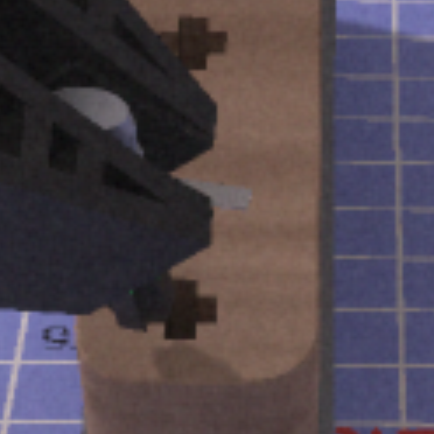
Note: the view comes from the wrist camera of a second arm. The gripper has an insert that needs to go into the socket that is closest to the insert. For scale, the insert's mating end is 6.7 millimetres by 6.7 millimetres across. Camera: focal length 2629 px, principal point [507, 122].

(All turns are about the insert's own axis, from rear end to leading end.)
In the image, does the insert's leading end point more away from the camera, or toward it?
away
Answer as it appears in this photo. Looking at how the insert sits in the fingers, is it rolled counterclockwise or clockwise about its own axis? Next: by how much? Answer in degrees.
clockwise, 13°
